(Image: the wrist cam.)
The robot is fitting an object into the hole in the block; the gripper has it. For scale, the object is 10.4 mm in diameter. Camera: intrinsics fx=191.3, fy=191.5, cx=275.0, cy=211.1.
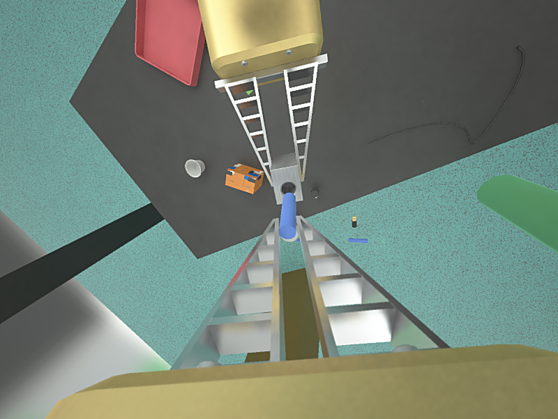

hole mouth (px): (288, 189)
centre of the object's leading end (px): (289, 198)
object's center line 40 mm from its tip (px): (287, 227)
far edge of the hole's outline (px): (289, 196)
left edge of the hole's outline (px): (281, 190)
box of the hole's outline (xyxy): [281, 182, 295, 196]
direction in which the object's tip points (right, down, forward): [0.09, -0.50, 0.86]
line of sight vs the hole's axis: 20.4°
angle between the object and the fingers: 7.9°
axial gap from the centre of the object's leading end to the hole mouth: 12.1 mm
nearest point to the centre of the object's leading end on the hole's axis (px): (288, 194)
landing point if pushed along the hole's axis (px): (288, 193)

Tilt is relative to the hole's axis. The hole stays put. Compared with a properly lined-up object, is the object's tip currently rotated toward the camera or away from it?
The tip is rotated 3.3° toward the camera.

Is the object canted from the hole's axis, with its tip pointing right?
yes

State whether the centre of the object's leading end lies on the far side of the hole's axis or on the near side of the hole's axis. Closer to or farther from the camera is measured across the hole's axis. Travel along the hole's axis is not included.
far side
